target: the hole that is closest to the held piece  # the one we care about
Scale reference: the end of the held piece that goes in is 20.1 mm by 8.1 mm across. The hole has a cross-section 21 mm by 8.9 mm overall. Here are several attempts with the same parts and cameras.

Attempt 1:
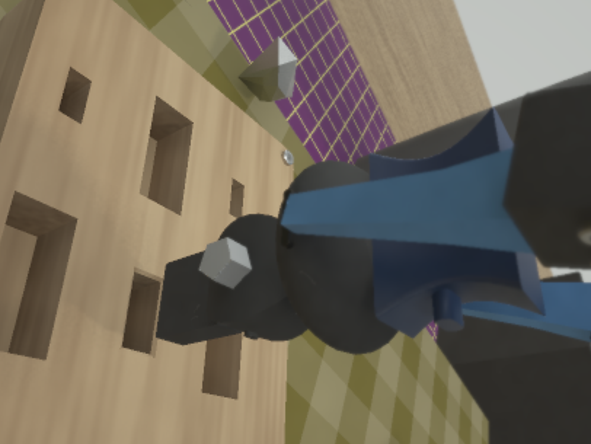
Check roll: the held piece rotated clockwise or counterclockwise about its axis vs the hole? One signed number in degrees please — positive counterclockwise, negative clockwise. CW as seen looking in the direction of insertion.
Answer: 0

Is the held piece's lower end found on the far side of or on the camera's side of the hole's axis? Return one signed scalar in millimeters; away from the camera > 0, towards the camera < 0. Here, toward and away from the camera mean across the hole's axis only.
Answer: 0.0

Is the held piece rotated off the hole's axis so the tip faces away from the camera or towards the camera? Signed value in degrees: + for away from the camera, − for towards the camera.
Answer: 0

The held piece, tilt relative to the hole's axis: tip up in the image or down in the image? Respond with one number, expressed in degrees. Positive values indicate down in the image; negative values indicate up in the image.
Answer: 0

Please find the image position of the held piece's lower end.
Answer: [172, 304]

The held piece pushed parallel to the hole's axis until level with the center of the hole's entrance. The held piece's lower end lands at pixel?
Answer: [144, 312]

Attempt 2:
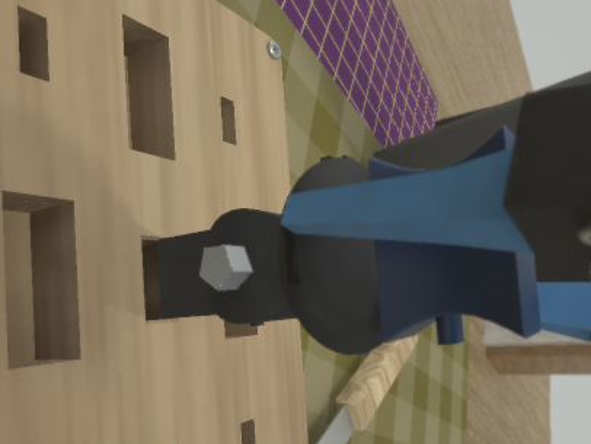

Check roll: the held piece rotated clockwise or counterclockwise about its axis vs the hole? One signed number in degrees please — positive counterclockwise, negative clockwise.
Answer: 0

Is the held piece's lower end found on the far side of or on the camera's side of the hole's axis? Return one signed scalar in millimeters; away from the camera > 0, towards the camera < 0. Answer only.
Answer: +0.3

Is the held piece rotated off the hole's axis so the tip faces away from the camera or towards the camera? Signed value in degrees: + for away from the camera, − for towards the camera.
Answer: 0

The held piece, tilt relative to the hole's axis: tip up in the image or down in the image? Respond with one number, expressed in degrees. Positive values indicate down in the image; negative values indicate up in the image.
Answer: 0

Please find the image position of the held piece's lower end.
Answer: [170, 279]

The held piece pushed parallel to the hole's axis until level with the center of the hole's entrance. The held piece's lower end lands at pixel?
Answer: [161, 280]

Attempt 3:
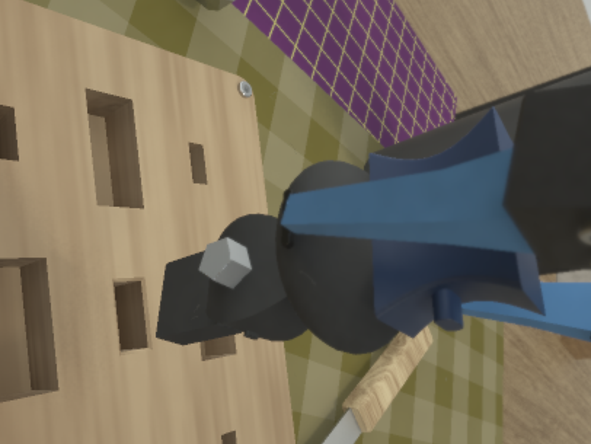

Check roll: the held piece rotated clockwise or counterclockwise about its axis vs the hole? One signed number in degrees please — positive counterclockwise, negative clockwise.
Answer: -20

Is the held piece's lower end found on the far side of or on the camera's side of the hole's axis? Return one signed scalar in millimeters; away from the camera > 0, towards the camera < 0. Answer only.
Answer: -5.8

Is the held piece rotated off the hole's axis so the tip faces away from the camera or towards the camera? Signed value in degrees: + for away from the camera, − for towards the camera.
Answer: -8

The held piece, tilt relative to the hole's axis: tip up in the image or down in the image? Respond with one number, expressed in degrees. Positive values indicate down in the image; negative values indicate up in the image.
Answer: +4

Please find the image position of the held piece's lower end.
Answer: [172, 304]

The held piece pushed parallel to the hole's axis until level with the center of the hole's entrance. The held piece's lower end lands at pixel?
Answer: [113, 314]
